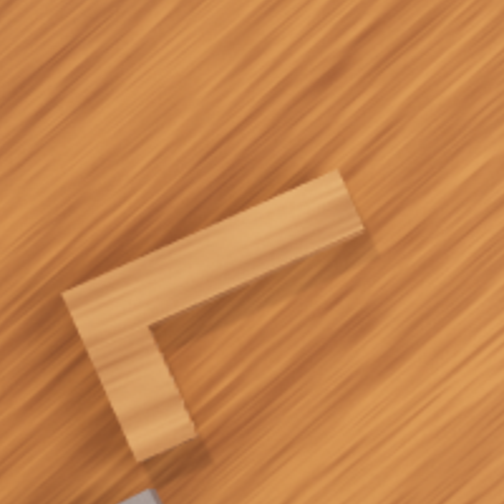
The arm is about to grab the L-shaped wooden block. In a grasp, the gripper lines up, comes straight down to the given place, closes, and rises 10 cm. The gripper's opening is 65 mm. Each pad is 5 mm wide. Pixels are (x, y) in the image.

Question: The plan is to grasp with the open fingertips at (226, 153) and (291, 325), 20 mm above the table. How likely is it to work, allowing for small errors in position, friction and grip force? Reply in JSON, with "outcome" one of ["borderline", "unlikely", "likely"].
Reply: {"outcome": "unlikely"}
